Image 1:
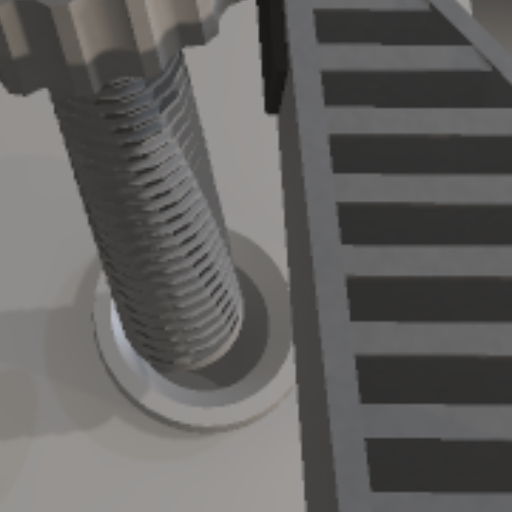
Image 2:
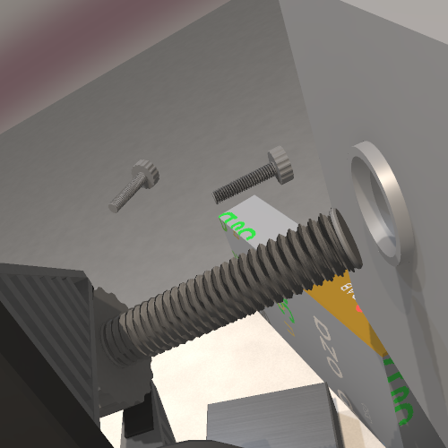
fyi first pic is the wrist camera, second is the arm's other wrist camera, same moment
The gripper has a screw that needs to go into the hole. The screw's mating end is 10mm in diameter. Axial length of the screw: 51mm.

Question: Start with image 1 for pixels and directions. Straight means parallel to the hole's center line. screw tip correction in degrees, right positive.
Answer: -13
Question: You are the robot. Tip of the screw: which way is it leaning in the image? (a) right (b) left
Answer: a
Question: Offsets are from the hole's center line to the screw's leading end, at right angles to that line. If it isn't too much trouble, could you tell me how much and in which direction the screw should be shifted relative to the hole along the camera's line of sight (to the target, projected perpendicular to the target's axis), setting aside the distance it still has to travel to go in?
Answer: 2.3 mm away from the camera
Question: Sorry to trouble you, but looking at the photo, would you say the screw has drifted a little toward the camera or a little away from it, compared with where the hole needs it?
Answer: toward
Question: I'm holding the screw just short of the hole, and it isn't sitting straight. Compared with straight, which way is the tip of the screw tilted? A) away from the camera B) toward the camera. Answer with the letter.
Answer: B
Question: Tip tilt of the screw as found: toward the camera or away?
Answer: As found, the tip is tilted 8° toward the camera.
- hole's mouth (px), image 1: [202, 312]
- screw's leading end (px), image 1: [183, 316]
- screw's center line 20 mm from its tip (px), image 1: [141, 165]
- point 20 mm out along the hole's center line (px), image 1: [219, 209]
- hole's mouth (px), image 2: [372, 207]
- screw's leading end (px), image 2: [349, 237]
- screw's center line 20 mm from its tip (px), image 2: [225, 293]
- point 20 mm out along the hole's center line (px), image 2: [236, 263]
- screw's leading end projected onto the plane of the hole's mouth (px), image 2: [380, 224]
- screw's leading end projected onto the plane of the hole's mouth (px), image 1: [180, 335]
